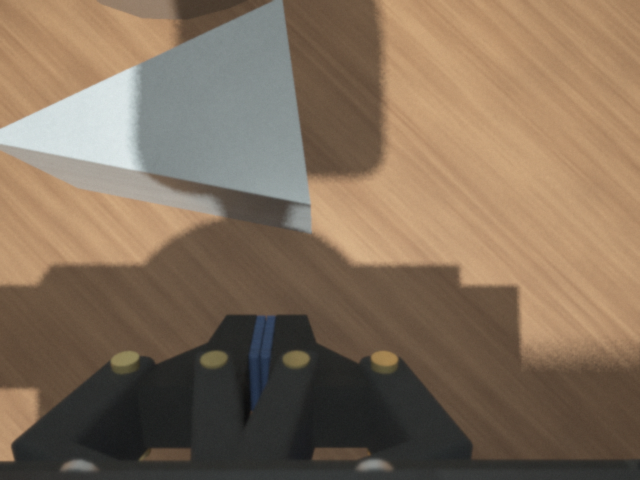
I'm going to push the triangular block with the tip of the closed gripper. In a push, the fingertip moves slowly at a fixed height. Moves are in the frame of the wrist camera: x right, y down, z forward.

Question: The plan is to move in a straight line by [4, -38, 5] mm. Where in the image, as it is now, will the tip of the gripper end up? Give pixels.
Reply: [286, 166]

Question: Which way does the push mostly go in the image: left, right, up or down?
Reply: up

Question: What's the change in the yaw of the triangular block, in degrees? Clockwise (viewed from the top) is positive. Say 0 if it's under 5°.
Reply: -27

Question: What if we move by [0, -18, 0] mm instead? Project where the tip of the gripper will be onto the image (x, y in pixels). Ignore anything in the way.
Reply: [267, 256]
